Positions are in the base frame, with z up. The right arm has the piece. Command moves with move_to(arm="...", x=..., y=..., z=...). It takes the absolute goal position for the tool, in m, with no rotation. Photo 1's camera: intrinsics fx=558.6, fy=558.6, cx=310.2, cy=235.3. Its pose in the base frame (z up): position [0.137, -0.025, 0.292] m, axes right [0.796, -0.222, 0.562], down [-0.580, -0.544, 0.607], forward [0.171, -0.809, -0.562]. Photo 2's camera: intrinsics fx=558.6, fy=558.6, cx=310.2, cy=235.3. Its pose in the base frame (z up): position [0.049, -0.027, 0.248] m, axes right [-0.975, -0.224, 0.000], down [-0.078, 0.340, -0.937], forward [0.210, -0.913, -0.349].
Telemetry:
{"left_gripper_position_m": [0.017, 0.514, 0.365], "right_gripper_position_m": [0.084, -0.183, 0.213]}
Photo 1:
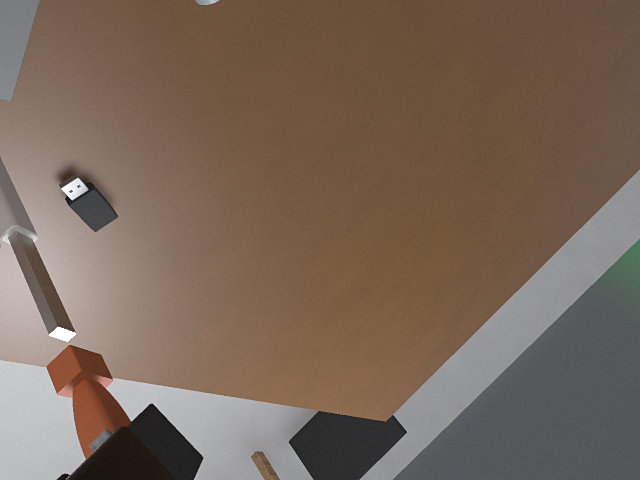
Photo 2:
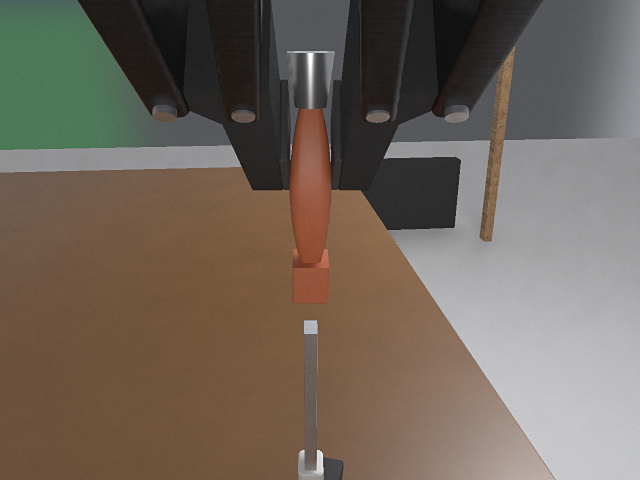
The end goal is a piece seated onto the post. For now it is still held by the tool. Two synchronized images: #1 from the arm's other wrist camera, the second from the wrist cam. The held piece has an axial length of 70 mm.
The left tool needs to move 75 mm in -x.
move_to(arm="left", x=-0.058, y=0.514, z=0.365)
